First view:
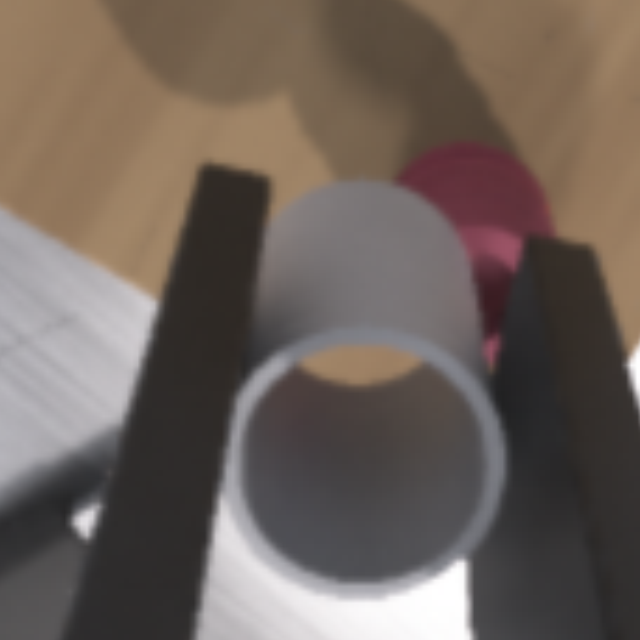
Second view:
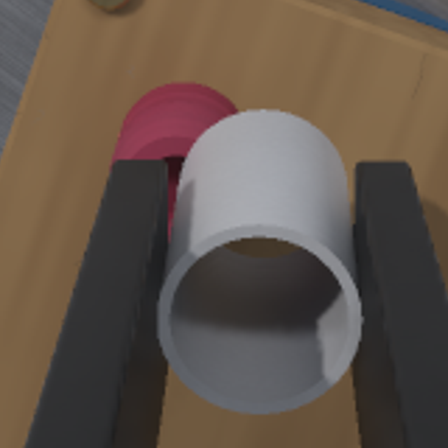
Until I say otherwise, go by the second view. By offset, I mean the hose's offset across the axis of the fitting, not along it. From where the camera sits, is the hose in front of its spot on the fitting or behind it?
in front
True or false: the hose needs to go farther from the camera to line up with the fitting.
True
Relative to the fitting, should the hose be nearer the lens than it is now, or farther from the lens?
Farther
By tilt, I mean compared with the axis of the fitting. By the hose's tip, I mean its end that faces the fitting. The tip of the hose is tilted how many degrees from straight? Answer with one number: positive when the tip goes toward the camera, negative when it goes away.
+2°
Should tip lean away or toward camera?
away
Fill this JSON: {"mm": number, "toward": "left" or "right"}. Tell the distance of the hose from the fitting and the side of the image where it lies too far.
{"mm": 9.8, "toward": "right"}
